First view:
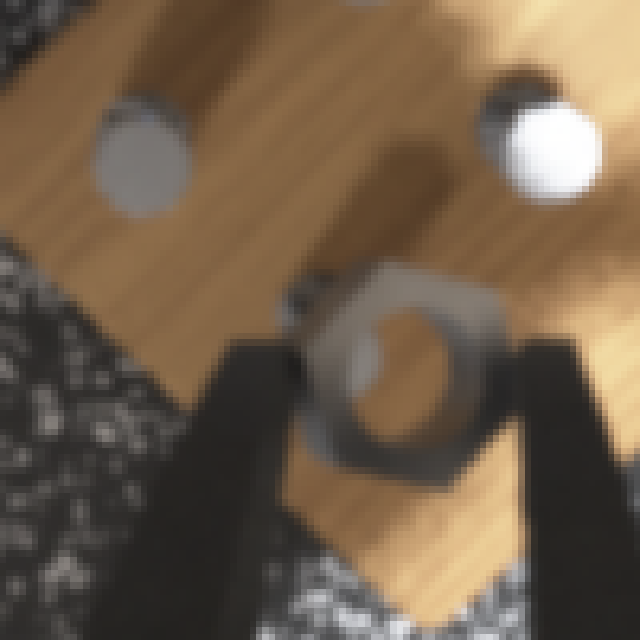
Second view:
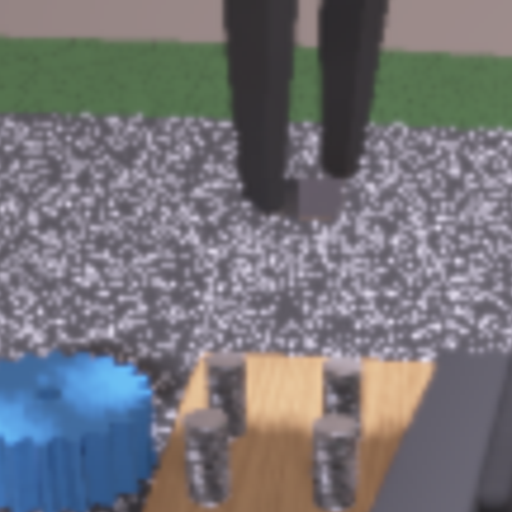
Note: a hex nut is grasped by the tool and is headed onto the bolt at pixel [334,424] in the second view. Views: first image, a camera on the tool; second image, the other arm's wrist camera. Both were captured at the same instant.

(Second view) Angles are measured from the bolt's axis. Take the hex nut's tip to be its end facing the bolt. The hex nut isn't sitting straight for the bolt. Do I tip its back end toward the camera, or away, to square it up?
Toward
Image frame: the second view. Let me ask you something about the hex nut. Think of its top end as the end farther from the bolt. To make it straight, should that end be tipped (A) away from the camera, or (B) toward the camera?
B
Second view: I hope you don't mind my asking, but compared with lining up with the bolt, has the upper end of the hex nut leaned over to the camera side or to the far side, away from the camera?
Far side
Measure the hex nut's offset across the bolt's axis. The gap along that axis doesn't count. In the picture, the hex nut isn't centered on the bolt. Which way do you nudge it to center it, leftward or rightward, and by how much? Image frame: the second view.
Rightward, 7.5 mm
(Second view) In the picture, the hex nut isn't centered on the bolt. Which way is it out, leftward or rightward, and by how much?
Leftward, 7.5 mm
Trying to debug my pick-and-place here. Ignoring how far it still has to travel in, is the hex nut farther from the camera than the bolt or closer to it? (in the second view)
Farther
